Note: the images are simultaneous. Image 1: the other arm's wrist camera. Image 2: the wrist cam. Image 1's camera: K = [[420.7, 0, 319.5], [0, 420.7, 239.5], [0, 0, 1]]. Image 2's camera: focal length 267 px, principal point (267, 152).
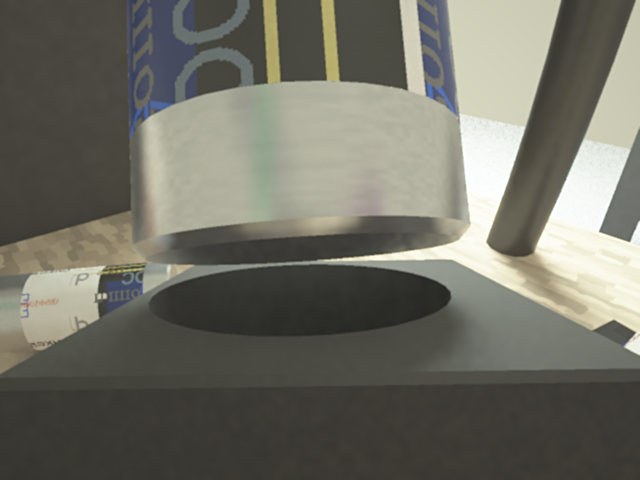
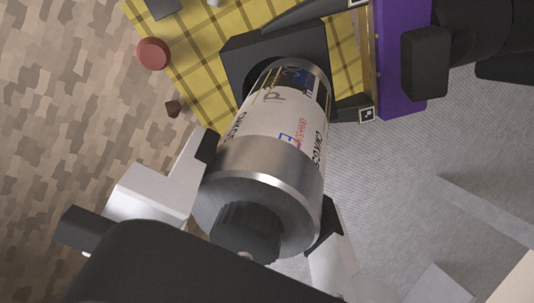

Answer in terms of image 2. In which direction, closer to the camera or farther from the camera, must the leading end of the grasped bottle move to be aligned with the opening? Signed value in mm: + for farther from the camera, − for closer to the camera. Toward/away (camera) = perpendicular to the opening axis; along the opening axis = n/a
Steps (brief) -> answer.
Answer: Image 2: leading end at (293, 94), opening at (279, 94)
Image 1: leading end at (304, 253), opening at (302, 288)
Let g be the gap along the axis, d the offset away from image 2's camera, and s the offset to the right in image 2
s ≈ 12.0 mm
In image 2 it looks -0.1 mm out along the axis: 0.35 g + 0.93 d - 0.07 s = -0.1
In image 1 it looks 6.9 mm out along the axis: 0.97 g + 0.04 d - 0.22 s = 6.9
Solving: g = 10.0 mm, d = -3.0 mm
Answer: 3.0
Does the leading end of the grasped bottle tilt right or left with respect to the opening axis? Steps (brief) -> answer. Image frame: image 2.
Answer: Leading end at (293, 94)
50 mm back along its center line: (282, 126)
If it were straight, that would be at (297, 120)
The difference has a component of 14.8 px left
At about 1.44 px/mm, that's 14.8 / 1.44 = 10.3 mm
Its rear end leans asin(10.3 / 50) = 12° that way, so its leading end points right
Answer: right
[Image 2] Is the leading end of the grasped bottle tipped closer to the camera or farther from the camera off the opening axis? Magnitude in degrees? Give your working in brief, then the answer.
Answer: Leading end at (293, 94)
50 mm back along its center line: (282, 126)
If it were straight, that would be at (297, 120)
The difference has a component of 5.2 px farther from the camera
At about 1.29 px/mm, that's 5.2 / 1.29 = 4.0 mm
Its rear end leans asin(4.0 / 50) = 5° that way, so its leading end points closer to the camera
Answer: closer, 5°
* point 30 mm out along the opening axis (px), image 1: (299, 156)
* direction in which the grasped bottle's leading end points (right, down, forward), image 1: [0.07, 0.99, -0.11]
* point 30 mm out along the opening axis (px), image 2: (279, 108)
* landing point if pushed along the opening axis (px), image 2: (292, 90)
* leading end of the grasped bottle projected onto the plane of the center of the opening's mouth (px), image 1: (306, 301)
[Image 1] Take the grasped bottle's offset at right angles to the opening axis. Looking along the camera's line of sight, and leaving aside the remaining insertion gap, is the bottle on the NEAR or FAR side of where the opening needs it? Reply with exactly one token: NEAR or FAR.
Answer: NEAR
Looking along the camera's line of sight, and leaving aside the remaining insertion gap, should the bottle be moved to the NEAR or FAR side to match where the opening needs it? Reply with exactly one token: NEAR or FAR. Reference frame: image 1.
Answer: FAR
